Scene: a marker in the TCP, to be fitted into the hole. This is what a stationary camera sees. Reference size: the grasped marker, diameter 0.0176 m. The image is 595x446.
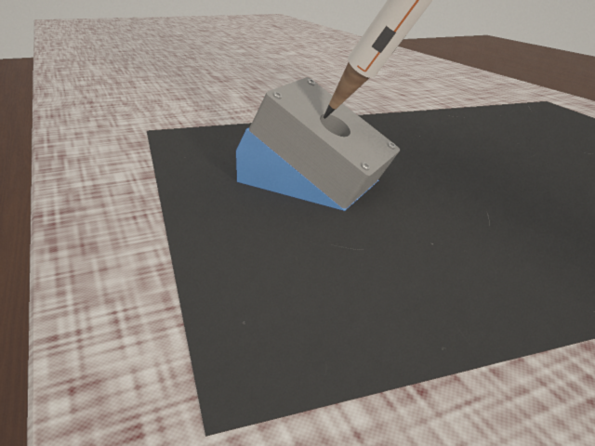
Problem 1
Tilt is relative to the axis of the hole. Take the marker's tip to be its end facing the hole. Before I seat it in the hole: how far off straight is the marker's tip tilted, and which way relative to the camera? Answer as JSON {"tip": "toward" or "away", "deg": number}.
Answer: {"tip": "away", "deg": 4}
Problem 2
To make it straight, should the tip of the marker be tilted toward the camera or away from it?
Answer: The tip should be tilted 4° toward the camera.
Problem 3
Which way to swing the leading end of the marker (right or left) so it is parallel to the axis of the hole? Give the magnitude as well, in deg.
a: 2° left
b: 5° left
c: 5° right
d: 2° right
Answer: c
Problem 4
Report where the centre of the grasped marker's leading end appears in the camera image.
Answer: (324, 117)
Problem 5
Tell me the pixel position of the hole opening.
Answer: (335, 125)
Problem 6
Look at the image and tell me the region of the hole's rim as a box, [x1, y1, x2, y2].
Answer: [319, 114, 350, 136]
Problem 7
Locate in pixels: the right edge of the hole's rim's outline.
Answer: (350, 134)
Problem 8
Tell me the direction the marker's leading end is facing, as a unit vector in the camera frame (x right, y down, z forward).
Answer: [-0.49, 0.58, 0.66]
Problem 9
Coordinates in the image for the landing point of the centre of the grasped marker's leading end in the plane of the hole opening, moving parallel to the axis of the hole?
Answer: (323, 119)
